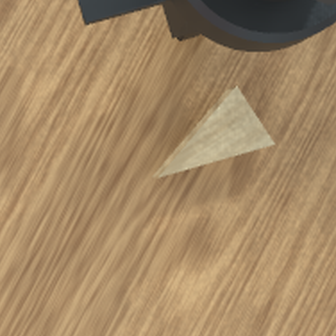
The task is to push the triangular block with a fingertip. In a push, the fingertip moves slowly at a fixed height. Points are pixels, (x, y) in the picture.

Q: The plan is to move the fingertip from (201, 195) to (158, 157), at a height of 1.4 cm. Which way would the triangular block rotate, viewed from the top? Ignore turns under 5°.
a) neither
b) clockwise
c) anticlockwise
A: b
